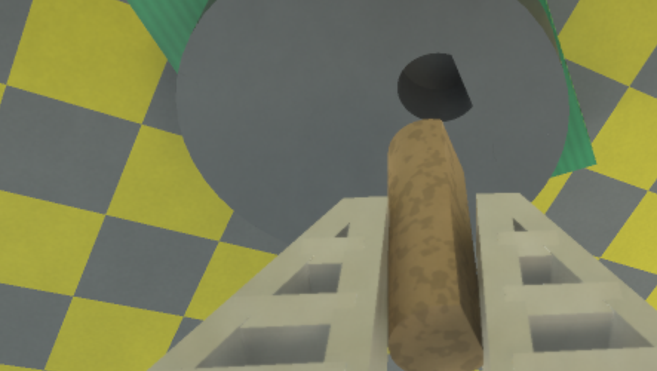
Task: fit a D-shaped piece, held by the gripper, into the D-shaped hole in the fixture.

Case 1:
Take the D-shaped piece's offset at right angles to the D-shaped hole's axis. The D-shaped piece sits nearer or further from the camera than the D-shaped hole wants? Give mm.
Nearer, 1.9 mm.
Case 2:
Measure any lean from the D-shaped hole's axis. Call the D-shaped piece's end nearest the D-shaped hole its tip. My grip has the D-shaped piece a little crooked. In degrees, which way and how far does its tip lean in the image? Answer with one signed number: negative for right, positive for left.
3°
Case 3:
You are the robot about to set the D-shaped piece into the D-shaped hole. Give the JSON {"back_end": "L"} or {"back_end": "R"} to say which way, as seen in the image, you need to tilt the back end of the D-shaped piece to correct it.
{"back_end": "L"}
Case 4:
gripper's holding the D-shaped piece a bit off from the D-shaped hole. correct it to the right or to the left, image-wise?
to the right
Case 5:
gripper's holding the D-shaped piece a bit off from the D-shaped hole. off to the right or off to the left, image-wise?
to the left
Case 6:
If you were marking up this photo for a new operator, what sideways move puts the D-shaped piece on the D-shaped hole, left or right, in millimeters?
Right, 1.1 mm
